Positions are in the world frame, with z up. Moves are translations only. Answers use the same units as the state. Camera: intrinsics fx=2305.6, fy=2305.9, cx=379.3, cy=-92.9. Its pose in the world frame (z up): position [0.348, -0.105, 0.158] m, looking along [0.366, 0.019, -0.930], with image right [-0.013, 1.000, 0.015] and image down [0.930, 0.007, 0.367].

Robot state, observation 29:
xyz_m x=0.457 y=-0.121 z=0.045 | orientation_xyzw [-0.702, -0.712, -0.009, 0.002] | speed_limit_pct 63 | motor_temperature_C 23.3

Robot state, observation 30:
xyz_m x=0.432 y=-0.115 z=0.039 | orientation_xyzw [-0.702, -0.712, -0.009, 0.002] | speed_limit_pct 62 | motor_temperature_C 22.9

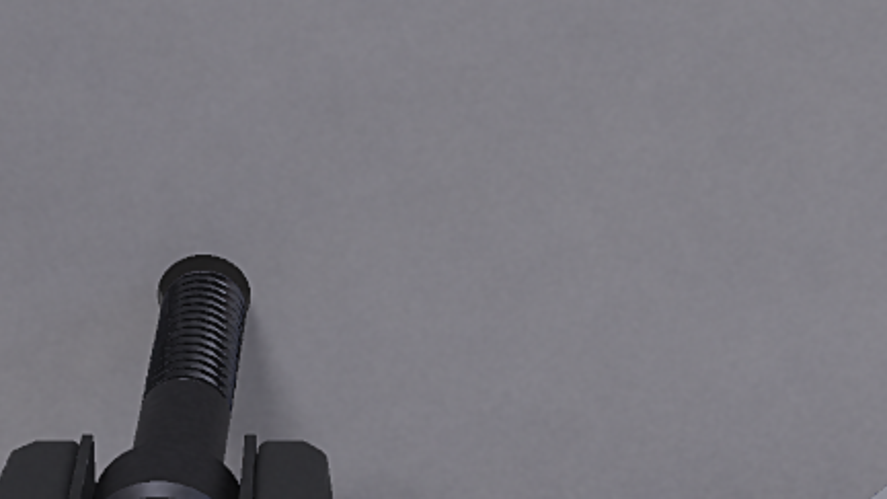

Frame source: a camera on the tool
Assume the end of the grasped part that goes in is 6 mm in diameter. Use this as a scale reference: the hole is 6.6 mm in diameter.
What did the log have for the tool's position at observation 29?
x=0.457 y=-0.121 z=0.045

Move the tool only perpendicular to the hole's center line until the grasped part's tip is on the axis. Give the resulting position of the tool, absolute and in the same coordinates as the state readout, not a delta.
x=0.432 y=-0.115 z=0.039
